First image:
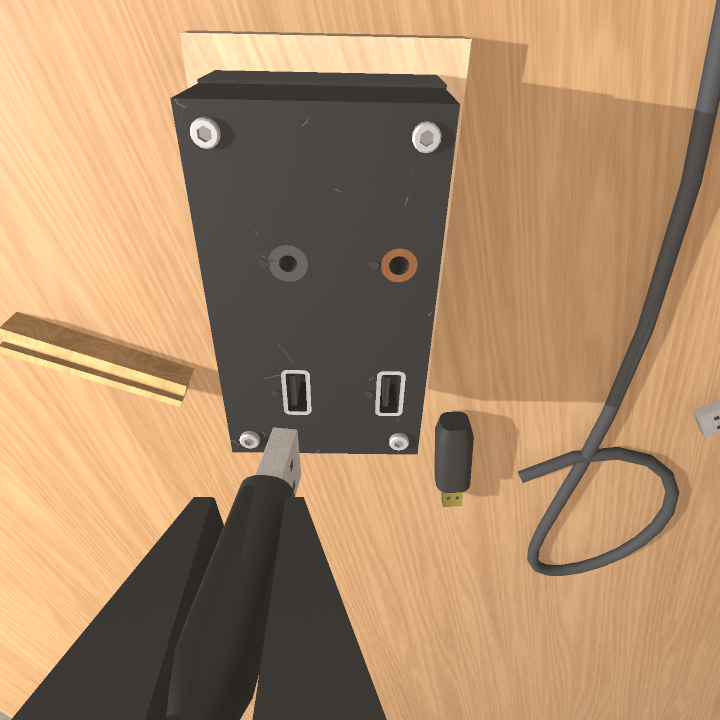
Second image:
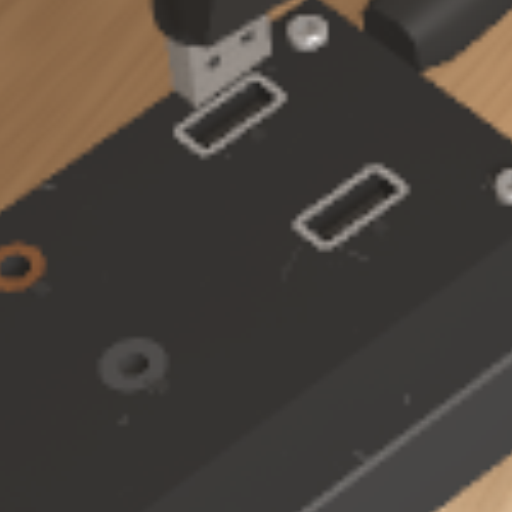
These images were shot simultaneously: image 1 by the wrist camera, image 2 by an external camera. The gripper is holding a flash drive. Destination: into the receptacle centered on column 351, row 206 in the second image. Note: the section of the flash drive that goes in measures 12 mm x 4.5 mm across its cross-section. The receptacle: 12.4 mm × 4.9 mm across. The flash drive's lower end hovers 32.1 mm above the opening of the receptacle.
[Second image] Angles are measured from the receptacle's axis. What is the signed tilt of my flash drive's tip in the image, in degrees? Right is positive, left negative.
-3°

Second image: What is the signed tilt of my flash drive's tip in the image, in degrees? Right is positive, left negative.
-3°

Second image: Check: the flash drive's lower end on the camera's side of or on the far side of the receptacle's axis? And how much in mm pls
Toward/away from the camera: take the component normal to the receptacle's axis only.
Camera's side, 4.9 mm

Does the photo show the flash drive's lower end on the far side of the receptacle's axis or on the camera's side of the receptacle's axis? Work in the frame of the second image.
Camera's side

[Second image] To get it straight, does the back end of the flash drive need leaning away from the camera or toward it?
Away from the camera
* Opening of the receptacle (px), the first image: (296, 393)
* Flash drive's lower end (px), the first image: (287, 451)
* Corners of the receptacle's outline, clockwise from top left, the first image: (285, 373), (305, 373), (307, 411), (288, 411)
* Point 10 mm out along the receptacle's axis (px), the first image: (292, 420)
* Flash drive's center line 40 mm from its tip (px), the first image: (209, 691)
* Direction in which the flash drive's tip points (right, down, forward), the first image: [0.12, -0.56, 0.82]
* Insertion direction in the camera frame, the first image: [0.00, -0.57, 0.82]
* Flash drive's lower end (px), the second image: (222, 70)
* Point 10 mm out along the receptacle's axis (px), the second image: (340, 151)
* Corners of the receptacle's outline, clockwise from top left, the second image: (300, 224), (375, 170), (400, 189), (326, 243)
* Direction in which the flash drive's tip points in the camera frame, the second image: [-0.01, 0.51, 0.86]
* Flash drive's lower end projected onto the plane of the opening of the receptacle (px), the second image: (262, 253)
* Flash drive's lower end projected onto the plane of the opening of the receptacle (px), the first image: (303, 351)
